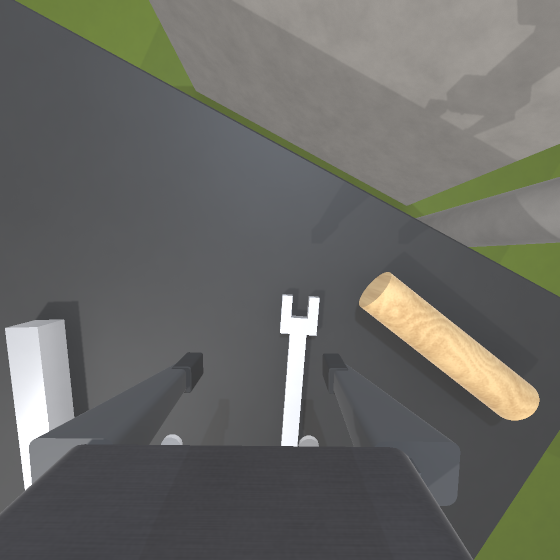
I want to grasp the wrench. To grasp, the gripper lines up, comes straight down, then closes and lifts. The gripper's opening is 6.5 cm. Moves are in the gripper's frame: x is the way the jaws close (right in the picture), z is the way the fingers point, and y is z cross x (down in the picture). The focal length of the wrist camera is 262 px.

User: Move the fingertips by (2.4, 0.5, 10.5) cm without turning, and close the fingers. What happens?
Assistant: It's held firmly, and lifts cleanly.
